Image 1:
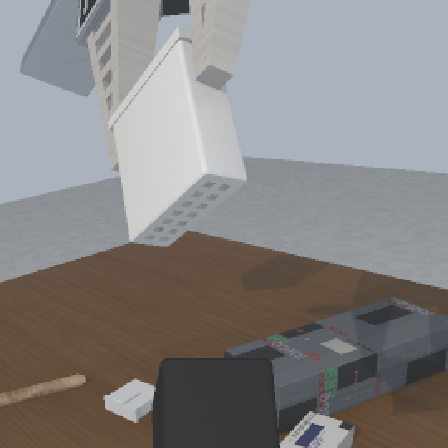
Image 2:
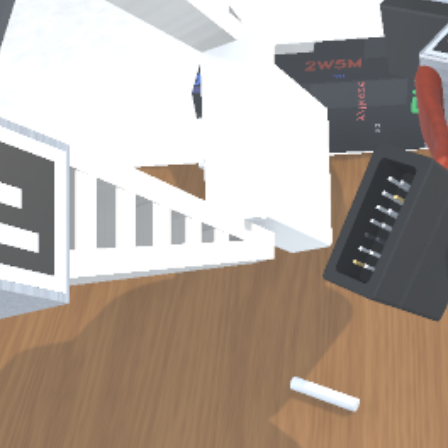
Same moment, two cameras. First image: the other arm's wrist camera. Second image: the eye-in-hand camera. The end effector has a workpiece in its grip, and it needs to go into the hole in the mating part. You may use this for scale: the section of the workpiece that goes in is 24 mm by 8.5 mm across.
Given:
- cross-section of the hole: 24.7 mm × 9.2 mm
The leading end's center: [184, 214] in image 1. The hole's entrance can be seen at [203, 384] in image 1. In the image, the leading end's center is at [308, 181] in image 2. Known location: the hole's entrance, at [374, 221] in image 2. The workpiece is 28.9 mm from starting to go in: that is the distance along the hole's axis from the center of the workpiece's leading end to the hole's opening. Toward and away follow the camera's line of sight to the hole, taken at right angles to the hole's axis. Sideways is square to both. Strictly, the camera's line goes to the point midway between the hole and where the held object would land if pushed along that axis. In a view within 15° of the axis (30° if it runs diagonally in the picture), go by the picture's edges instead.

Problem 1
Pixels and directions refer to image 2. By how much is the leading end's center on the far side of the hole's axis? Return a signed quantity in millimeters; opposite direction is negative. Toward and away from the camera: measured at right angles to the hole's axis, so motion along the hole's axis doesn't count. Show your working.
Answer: Image 2: leading end at [308, 181], hole at [374, 221]
Image 1: leading end at [184, 214], hole at [203, 384]
Let g be the gap along the axis, d the offset away from image 2's camera, and s the offset downward in image 2
s ≈ -0.9 mm
In image 2 it looks 13.7 mm out along the axis: 0.52 g + 0.85 d = 13.7
In image 1 it looks 28.3 mm out along the axis: 0.97 g - 0.01 d - 0.23 s = 28.3
Solving: g = 28.9 mm, d = -1.6 mm
Final answer: -1.6

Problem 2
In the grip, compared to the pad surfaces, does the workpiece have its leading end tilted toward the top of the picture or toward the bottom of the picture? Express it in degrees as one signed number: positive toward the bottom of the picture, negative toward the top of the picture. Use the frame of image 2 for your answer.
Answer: -4

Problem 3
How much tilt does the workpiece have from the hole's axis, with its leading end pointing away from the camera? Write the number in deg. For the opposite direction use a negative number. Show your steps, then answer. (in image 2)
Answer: Leading end at [308, 181]
20 mm back along its center line: [252, 147]
If it were straight, that would be at [239, 146]
The difference has a component of 11.7 px nearer to the camera
At about 4.85 px/mm, that's 11.7 / 4.85 = 2.4 mm
Its rear end leans asin(2.4 / 20) = 7° that way, so its leading end points further from the camera
Final answer: +7

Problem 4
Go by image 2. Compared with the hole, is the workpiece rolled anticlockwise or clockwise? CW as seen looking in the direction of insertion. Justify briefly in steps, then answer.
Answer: Across its leading end, its midline runs from [306, 112] to [310, 250]
Matched to the hole, that would run from [335, 112] to [282, 247]
So it's rolled about 28° anticlockwise
Final answer: Anticlockwise
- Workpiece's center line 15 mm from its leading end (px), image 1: [170, 139]
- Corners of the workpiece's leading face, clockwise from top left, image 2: [284, 118], [328, 106], [332, 246], [289, 253]
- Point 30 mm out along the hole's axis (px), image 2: [296, 181]
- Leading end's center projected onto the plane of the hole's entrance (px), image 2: [382, 220]
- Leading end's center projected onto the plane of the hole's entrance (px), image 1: [192, 383]

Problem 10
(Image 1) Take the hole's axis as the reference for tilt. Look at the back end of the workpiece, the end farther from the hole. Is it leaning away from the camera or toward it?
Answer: Toward it

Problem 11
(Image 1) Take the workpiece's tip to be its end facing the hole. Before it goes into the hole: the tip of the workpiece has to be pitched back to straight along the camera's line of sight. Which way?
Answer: Toward the lens
